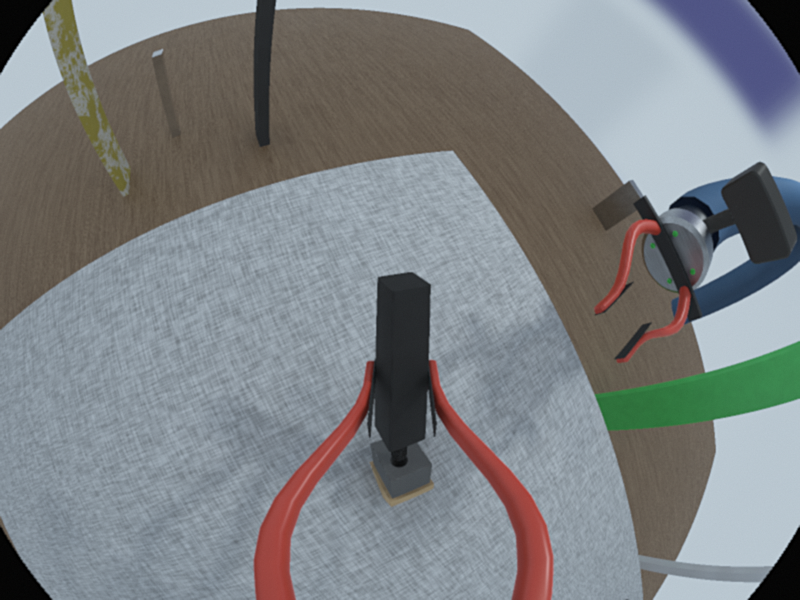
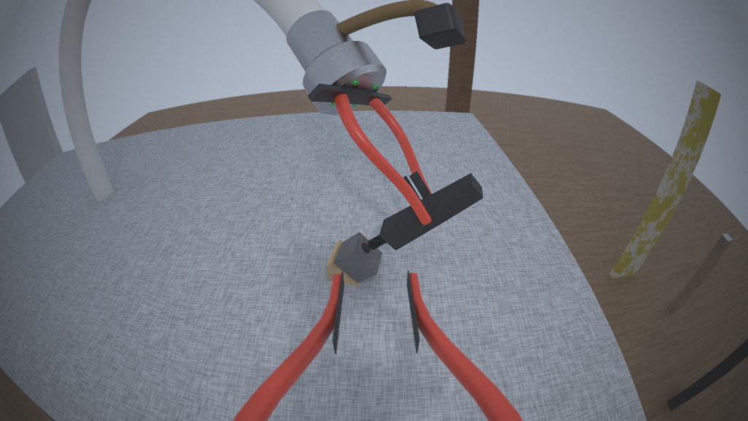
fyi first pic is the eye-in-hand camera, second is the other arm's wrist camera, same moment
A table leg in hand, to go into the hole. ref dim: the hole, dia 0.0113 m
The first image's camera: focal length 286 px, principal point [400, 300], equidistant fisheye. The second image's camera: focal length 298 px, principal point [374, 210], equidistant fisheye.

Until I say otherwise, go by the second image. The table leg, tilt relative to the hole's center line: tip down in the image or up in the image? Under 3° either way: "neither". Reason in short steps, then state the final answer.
Tip at [371, 245]
50 mm back along its center line: [413, 221]
If it were straight, that would be at [413, 221]
The difference has a component of 0.2 px down in the image
At about 1.2 px/mm, that's 0.2 / 1.2 = 0.2 mm
Its rear end leans asin(0.2 / 50) = 0° that way
Answer: neither
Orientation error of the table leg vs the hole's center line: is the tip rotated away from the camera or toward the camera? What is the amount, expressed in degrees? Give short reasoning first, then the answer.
Tip at [371, 245]
50 mm back along its center line: [413, 221]
If it were straight, that would be at [413, 221]
The difference has a component of 1.0 px toward the camera
At about 0.54 px/mm, that's 1.0 / 0.54 = 1.9 mm
Its rear end leans asin(1.9 / 50) = 2° that way, so its tip points away from the camera
Answer: 2° away
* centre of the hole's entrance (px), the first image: [399, 460]
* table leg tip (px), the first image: [398, 454]
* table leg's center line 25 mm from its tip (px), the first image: [399, 430]
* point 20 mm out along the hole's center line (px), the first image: [398, 442]
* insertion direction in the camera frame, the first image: [0.02, 0.90, 0.43]
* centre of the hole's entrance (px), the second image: [366, 247]
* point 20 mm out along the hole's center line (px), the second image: [381, 239]
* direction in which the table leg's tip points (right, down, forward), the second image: [-0.70, 0.45, 0.56]
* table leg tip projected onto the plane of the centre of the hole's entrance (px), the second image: [366, 247]
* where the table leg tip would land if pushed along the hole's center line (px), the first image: [399, 460]
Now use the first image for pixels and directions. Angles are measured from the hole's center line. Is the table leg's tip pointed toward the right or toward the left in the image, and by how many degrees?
Toward the left, 2°
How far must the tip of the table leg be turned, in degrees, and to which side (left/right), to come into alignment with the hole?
2 degrees, right
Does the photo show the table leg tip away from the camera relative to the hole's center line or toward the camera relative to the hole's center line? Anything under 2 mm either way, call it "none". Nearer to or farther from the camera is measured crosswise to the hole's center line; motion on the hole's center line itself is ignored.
none
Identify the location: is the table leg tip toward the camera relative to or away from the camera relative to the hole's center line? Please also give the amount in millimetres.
0.0 mm
